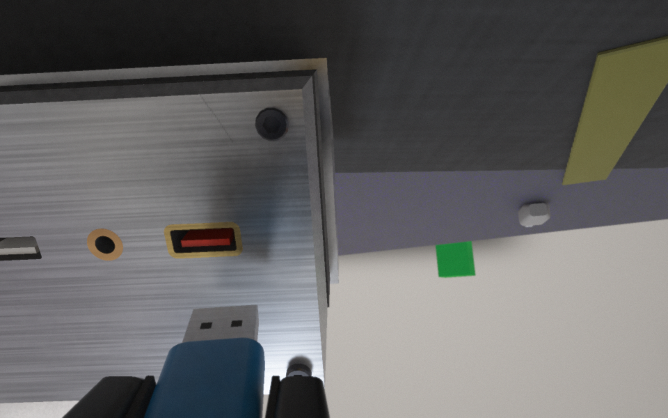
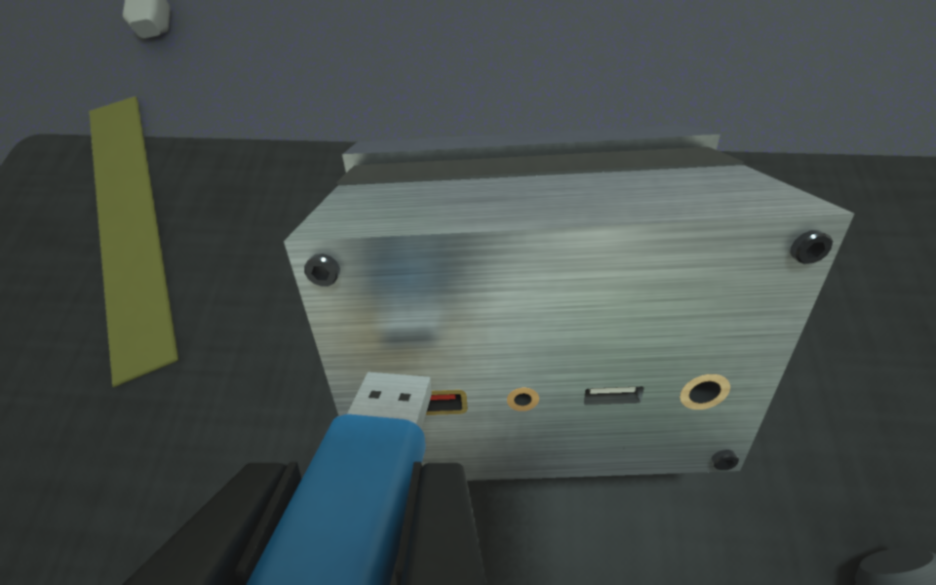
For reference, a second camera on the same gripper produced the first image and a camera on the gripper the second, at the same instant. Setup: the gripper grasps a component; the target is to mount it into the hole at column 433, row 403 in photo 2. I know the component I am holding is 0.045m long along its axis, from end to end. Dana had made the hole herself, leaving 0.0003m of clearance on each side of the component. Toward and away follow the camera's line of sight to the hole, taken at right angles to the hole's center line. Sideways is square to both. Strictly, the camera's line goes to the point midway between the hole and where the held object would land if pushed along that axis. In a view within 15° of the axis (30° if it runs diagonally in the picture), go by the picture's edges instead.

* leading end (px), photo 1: [226, 315]
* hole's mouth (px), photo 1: [203, 240]
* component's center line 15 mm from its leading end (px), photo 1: [214, 373]
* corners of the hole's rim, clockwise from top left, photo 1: [169, 230], [233, 227], [237, 250], [174, 253]
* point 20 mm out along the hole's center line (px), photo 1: [164, 298]
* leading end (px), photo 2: [399, 382]
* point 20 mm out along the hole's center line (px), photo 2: [423, 487]
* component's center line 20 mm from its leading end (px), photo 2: [362, 477]
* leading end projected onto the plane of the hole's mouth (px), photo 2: [405, 358]
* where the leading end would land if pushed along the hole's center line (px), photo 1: [234, 295]
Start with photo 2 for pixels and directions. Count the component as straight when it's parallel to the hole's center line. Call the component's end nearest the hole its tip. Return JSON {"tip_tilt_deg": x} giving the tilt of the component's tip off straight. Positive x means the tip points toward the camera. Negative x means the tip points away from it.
{"tip_tilt_deg": 2}
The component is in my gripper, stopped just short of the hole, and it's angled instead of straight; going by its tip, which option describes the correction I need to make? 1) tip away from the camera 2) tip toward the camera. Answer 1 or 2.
1
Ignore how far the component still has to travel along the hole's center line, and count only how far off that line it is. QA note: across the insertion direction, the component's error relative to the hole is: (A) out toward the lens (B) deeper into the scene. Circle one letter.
A
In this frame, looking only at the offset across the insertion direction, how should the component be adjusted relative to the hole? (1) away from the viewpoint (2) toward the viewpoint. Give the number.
1
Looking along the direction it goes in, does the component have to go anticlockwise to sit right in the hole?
Yes
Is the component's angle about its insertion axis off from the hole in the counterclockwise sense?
No.
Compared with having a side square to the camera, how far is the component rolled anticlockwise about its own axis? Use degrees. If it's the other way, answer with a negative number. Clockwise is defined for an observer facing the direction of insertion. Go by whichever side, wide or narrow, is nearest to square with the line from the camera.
21
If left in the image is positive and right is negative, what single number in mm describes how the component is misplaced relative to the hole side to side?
+7.3 mm
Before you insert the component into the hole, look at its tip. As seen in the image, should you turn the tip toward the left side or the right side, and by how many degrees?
The left side, 7 degrees
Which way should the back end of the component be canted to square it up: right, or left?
It should be canted right.
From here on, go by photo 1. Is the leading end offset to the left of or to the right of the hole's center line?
right
